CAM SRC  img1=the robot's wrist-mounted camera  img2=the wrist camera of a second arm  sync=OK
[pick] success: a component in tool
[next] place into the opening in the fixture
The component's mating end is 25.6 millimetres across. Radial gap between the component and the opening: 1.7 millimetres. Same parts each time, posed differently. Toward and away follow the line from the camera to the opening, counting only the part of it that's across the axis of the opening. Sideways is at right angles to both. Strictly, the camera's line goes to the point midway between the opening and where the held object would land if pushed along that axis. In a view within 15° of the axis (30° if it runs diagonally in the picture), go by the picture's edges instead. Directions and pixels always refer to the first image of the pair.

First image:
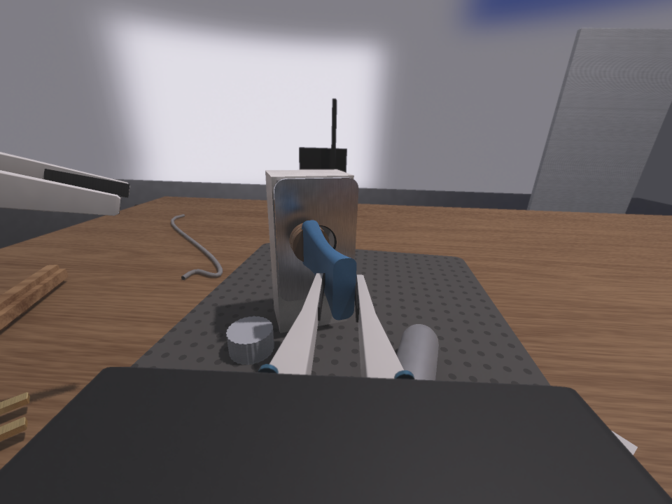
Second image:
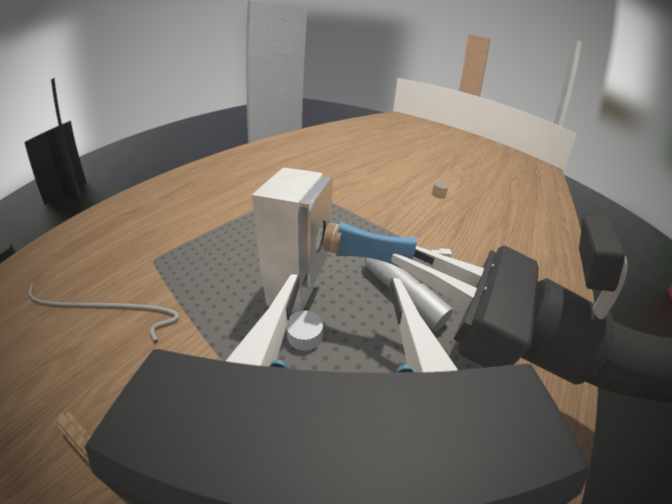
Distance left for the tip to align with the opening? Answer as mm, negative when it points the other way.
-10.1
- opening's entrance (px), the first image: [317, 244]
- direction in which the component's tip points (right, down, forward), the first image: [-0.32, -0.36, 0.88]

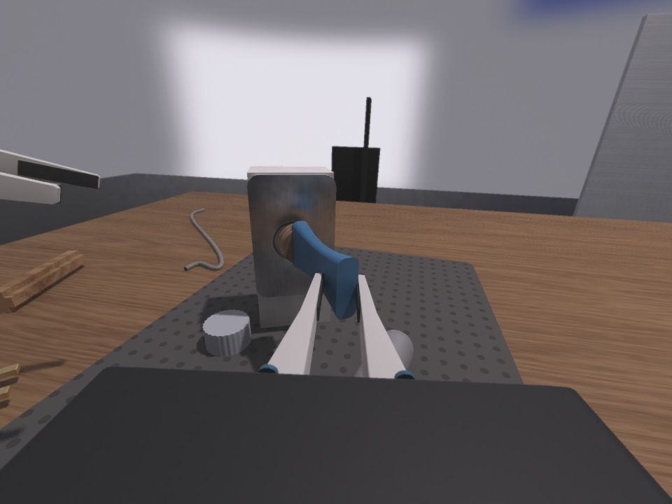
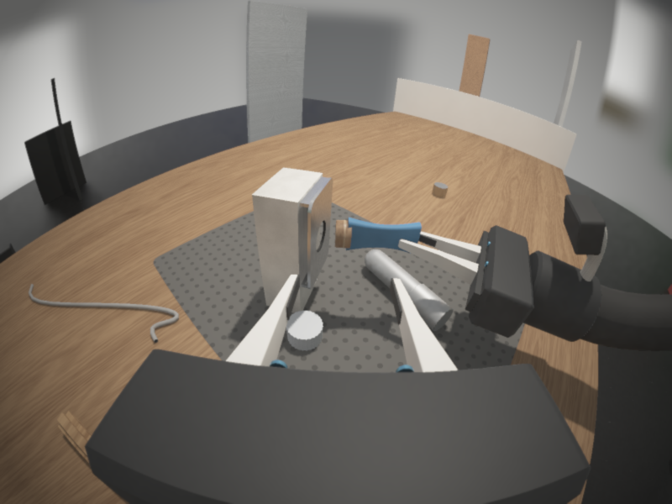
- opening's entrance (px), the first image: [293, 241]
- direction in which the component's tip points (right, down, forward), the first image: [-0.44, -0.35, 0.83]

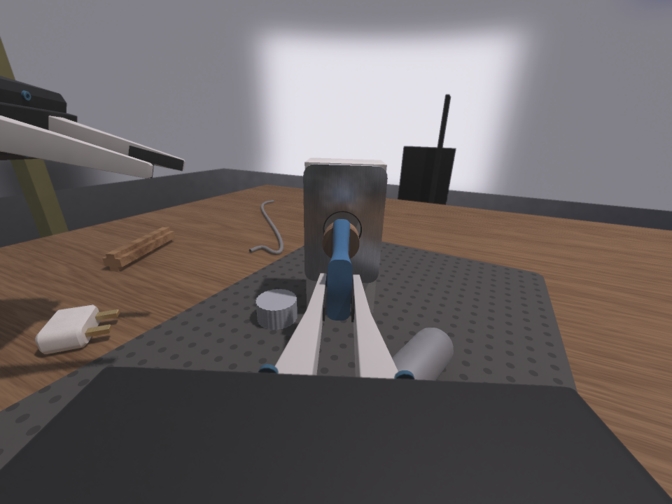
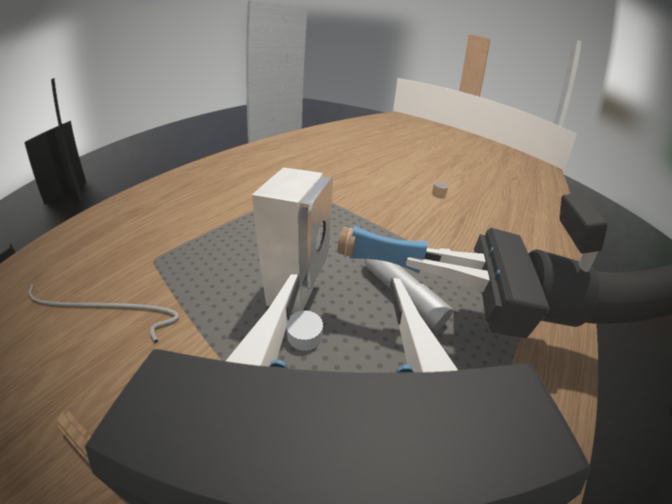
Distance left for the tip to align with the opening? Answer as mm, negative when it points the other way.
-0.8
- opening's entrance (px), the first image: [342, 230]
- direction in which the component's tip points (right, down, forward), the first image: [0.03, -0.38, 0.92]

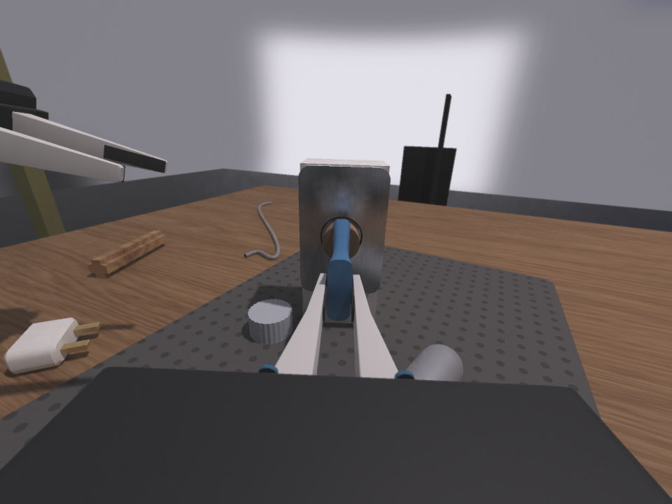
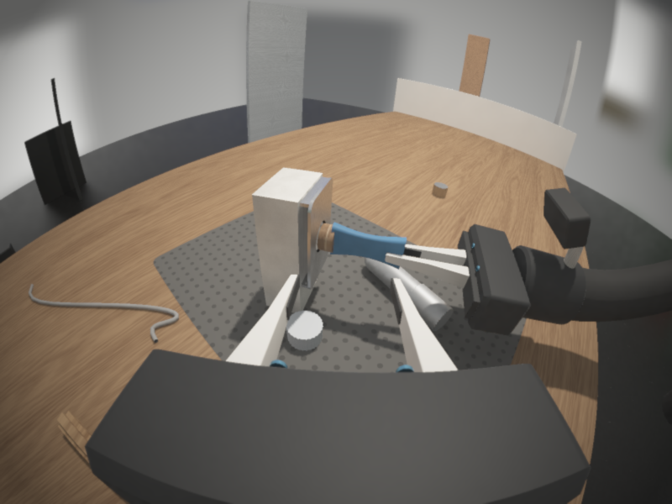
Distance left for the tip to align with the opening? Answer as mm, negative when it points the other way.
0.0
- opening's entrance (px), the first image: [341, 237]
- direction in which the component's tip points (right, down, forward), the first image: [0.03, -0.39, 0.92]

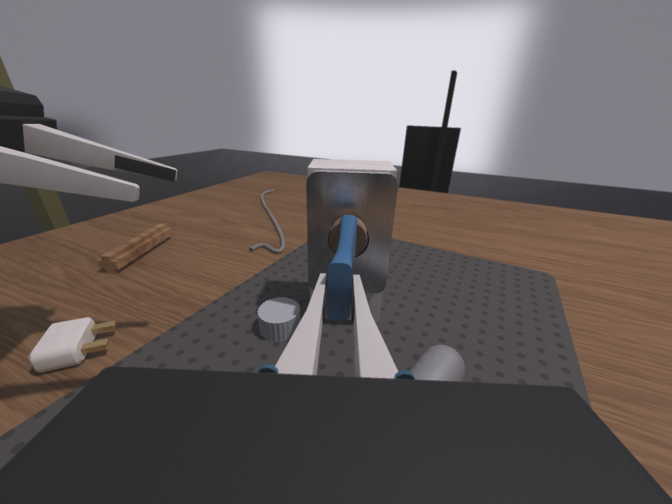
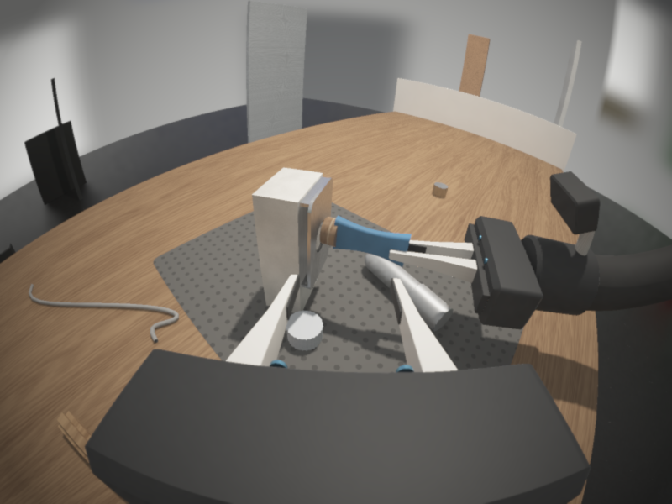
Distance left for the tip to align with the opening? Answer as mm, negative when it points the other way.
0.6
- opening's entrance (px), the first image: [348, 240]
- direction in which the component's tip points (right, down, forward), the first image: [0.10, -0.44, 0.89]

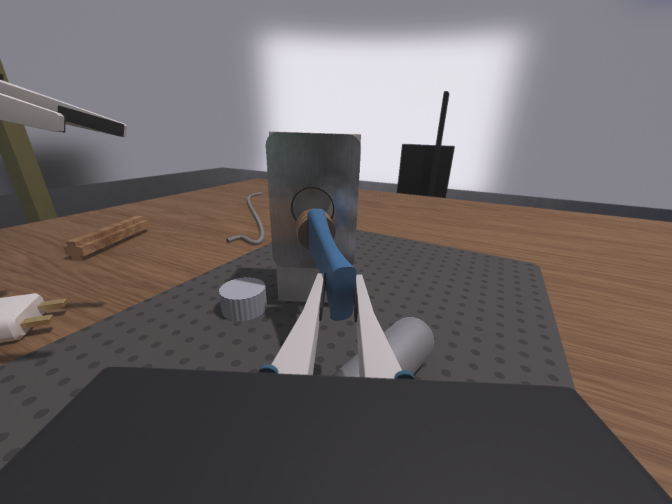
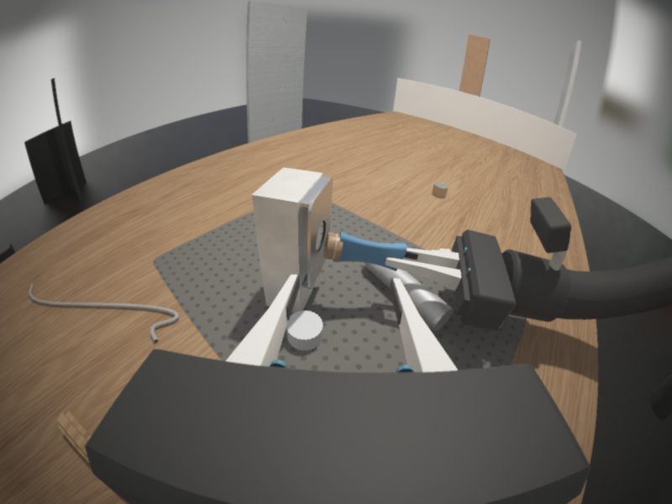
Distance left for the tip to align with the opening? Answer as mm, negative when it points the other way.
4.3
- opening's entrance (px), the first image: [312, 209]
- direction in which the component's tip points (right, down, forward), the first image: [-0.25, -0.52, 0.81]
